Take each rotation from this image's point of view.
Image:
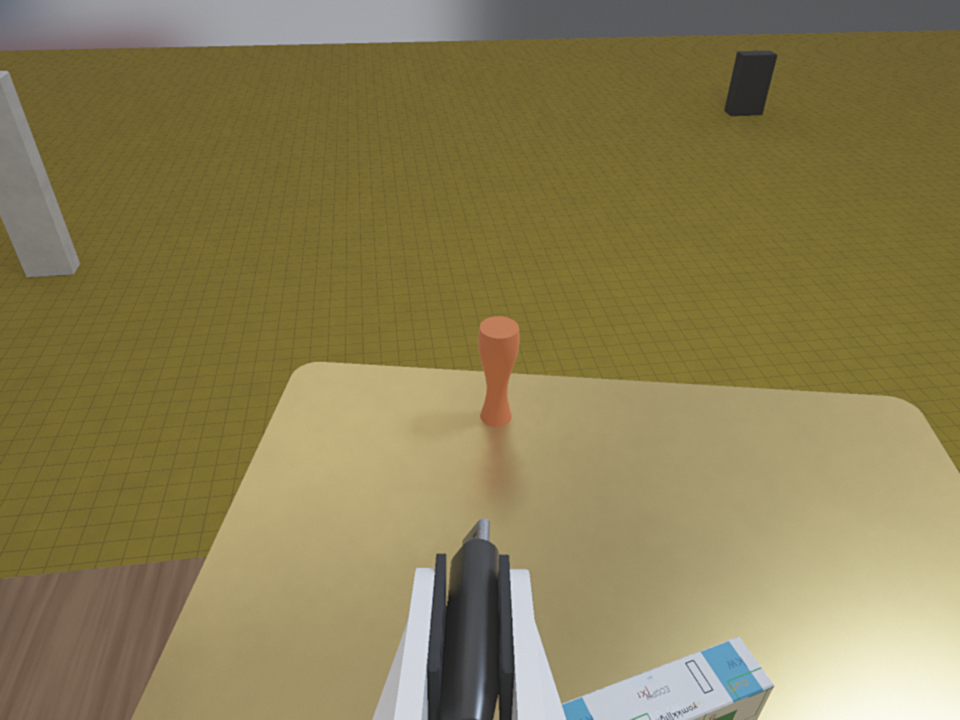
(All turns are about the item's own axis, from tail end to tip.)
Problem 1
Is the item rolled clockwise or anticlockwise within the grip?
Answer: Clockwise
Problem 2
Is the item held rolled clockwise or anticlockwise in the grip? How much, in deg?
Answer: Clockwise, 31°
